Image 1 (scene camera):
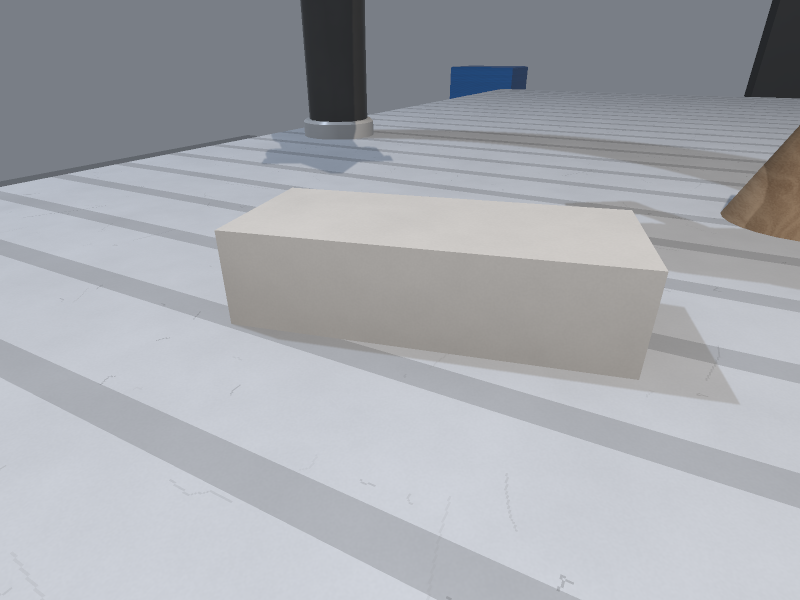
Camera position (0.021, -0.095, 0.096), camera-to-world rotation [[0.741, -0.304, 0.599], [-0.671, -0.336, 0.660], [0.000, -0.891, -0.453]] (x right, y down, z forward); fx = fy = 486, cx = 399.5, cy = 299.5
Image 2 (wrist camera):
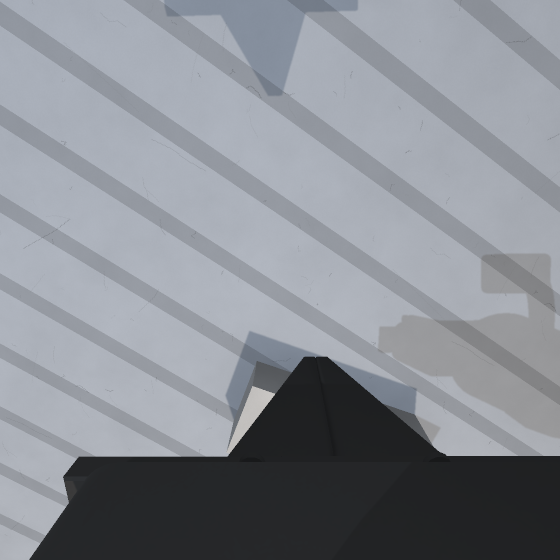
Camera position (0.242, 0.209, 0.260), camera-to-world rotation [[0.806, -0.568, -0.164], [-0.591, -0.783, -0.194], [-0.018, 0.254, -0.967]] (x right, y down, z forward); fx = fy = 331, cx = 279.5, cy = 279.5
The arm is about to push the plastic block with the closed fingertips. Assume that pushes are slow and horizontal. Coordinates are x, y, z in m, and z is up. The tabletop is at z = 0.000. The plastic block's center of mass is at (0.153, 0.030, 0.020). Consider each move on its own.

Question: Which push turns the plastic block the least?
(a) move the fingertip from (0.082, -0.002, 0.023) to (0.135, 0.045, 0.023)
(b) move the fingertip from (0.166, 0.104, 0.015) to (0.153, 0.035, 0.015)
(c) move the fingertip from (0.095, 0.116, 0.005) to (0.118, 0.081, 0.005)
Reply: (c)
